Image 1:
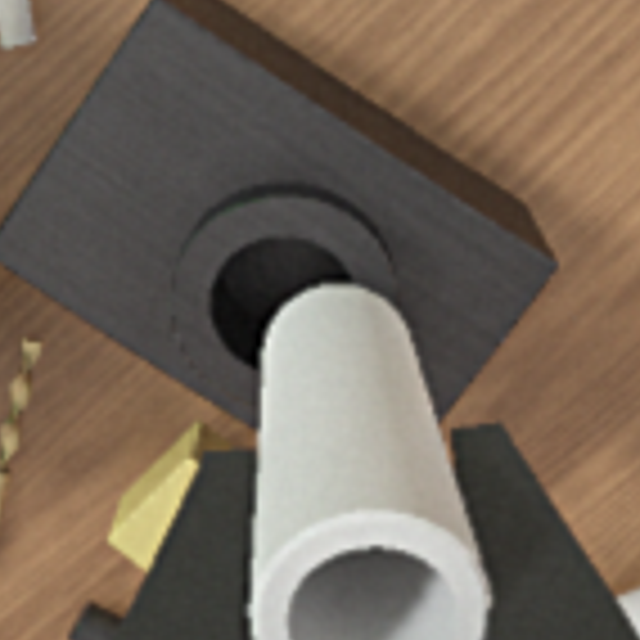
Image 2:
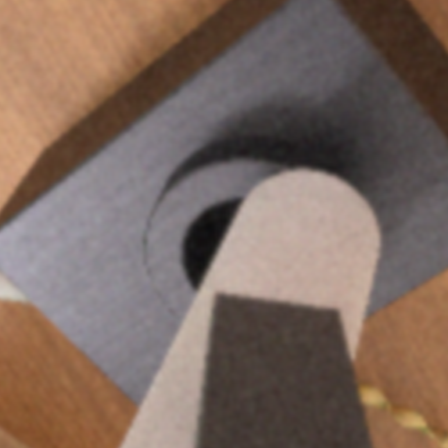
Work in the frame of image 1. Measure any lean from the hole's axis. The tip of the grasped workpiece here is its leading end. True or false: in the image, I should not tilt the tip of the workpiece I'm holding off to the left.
True
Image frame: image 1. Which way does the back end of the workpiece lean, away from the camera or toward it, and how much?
Toward the camera, 4 degrees.
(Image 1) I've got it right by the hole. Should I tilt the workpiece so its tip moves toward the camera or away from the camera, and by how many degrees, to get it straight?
Tip toward the camera, 4°
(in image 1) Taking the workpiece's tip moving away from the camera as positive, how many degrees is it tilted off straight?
4°
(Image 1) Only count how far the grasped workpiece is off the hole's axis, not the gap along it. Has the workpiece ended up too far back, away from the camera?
Yes
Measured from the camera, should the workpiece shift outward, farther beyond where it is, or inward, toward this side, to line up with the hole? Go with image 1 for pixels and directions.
Inward
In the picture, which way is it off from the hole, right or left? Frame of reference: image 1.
right
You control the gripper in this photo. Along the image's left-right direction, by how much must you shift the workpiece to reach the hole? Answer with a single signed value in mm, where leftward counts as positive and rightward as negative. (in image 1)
+8.5 mm
